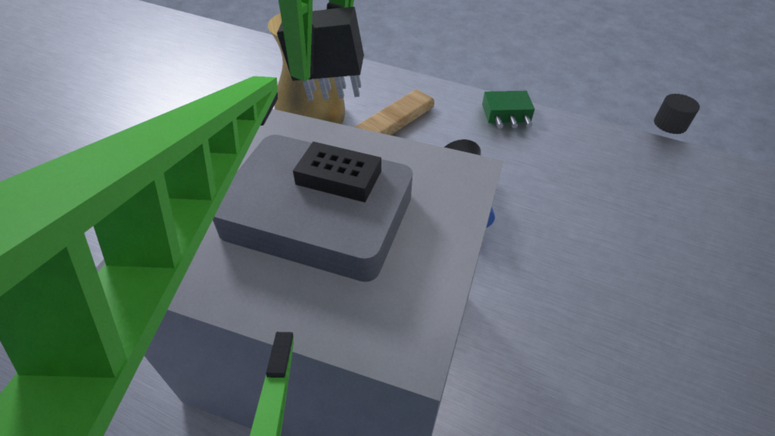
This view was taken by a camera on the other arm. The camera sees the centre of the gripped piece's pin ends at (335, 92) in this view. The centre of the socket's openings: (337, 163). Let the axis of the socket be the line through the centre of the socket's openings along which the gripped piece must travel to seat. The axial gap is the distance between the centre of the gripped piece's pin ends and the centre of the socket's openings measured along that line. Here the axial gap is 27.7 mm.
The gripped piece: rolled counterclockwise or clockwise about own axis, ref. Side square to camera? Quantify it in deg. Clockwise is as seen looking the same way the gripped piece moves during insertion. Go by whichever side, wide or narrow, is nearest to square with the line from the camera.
Clockwise, 16 deg

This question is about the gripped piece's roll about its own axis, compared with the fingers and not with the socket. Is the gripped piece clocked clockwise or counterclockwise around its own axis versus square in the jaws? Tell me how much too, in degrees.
Counterclockwise, 22 deg

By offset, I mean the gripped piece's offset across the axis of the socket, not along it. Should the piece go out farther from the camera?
No

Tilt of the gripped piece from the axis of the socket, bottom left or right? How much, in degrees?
Right, 9 deg

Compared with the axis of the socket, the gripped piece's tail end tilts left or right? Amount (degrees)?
Left, 9 deg

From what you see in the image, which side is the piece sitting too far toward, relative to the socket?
The right

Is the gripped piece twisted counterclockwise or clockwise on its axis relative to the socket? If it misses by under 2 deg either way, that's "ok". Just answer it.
Counterclockwise
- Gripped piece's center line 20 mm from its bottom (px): (320, 34)
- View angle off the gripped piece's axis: 58 deg
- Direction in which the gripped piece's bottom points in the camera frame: [0.14, 0.66, 0.74]
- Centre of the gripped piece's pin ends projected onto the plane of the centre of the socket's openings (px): (340, 157)
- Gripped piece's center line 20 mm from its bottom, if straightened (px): (330, 34)
